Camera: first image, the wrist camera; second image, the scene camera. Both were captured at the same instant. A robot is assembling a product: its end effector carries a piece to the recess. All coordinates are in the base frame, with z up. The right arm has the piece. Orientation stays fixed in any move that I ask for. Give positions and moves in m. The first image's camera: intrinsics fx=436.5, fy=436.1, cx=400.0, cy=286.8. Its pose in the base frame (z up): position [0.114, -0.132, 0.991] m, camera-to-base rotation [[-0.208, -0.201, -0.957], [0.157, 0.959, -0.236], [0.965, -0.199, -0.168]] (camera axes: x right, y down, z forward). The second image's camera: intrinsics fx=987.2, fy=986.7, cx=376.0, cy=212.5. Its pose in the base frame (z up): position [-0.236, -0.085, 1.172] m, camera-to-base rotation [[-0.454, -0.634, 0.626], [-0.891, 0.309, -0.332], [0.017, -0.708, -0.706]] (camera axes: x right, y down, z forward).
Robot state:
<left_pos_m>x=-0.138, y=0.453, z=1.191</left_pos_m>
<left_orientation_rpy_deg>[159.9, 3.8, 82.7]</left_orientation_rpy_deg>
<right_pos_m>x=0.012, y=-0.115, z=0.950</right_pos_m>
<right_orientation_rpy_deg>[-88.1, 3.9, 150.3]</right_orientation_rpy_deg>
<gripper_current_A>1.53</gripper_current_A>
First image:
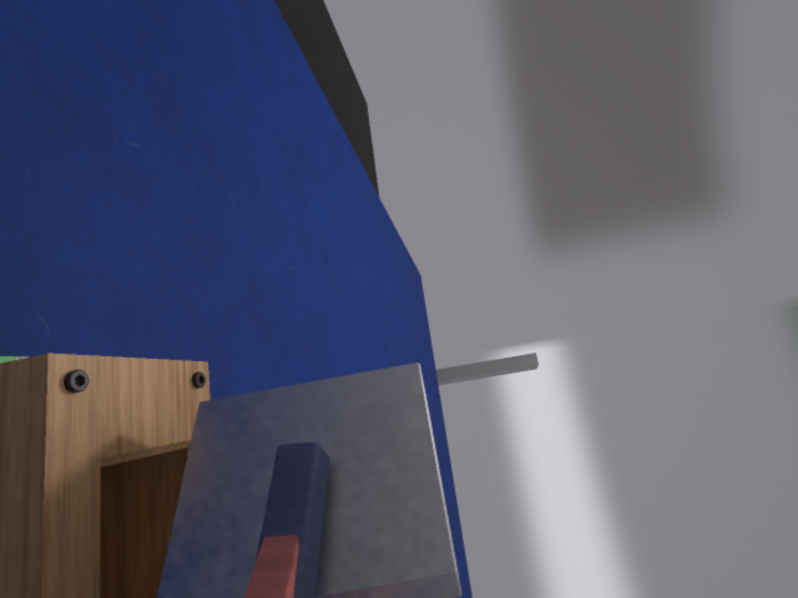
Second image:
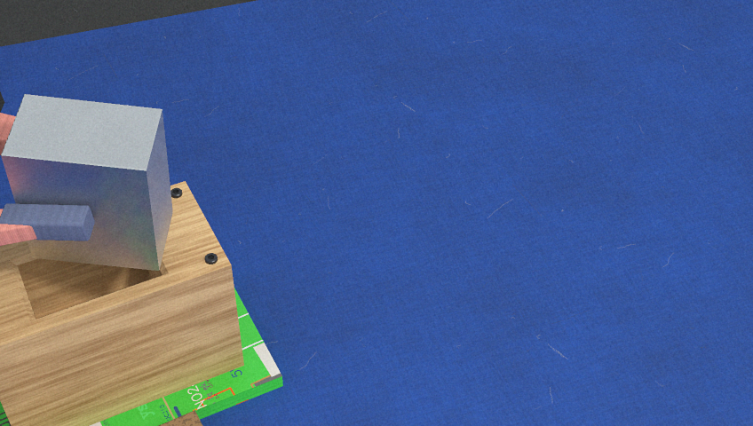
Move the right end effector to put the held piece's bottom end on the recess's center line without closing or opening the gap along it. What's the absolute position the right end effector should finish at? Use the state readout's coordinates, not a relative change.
x=0.012, y=-0.107, z=0.950

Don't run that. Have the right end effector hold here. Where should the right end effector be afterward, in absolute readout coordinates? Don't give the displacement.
x=0.012, y=-0.115, z=0.950
